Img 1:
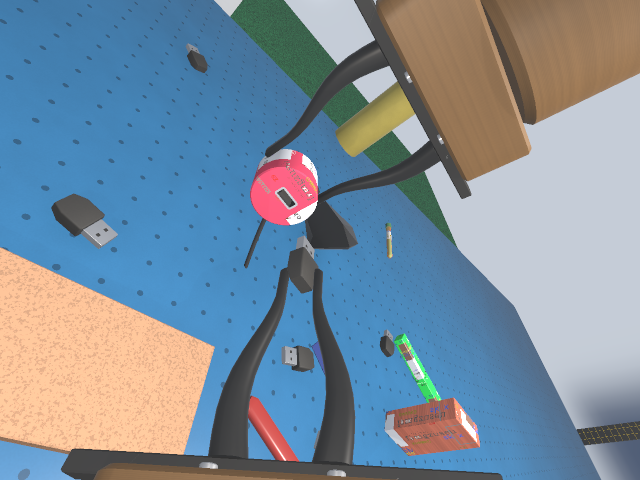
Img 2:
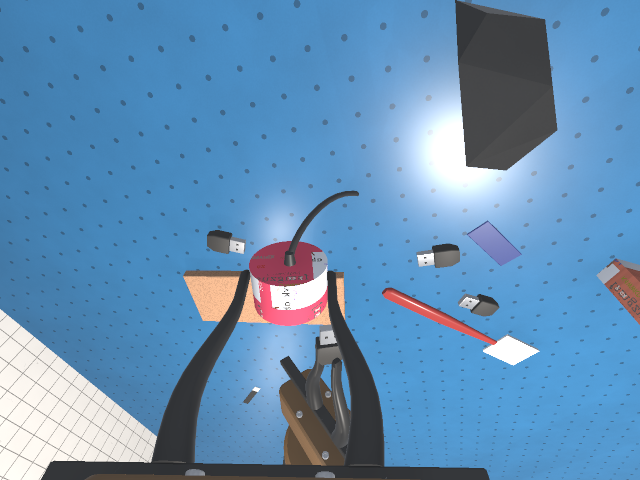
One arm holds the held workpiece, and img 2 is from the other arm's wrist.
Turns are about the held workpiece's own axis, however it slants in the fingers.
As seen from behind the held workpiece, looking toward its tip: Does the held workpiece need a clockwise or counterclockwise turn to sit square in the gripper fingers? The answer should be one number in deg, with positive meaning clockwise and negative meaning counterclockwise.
+26
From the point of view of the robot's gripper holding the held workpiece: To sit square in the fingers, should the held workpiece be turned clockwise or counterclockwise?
clockwise
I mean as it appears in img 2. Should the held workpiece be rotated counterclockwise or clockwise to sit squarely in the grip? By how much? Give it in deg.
counterclockwise, 26°
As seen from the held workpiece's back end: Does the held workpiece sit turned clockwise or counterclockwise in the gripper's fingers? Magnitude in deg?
counterclockwise, 26°
